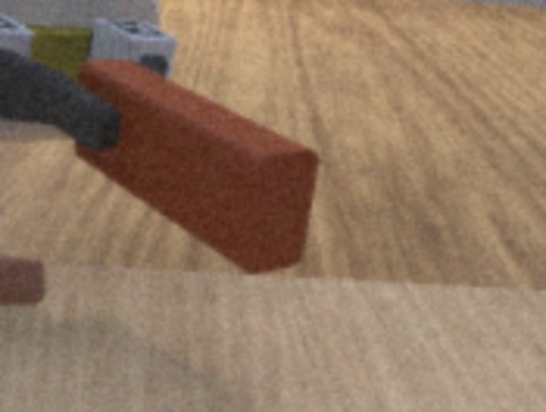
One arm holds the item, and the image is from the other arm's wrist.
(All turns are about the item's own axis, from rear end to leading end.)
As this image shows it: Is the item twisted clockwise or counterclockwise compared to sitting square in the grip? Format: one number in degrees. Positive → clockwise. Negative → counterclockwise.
-5
